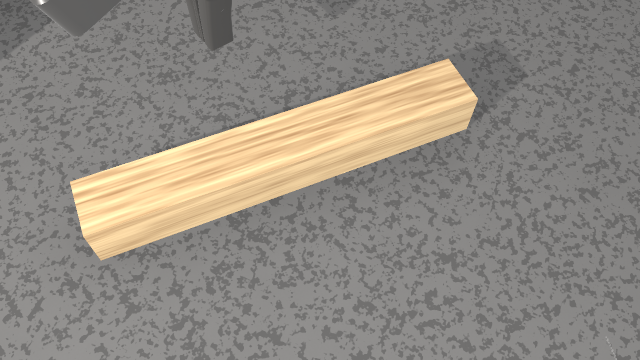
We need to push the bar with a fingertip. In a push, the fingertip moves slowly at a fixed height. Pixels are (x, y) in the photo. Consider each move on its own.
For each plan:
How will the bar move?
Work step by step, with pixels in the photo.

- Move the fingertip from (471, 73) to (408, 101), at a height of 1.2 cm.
Center of mass: (285, 152)
The line of the push goes through the center of mass.
That leaves almost no lever to turn it.
Answer: It slides along with almost no turn.

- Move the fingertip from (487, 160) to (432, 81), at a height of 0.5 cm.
Center of mass: (285, 152)
Looking along the push, its line passes 10.6 cm right of the center of mass.
Pushing on the right turns it counterclockwise.
Answer: It slides, and turns counterclockwise by about 20° (seen from above).

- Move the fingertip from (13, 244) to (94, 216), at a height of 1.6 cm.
Center of mass: (285, 152)
The line of the push goes through the center of mass.
That leaves almost no lever to turn it.
Answer: It slides along with almost no turn.
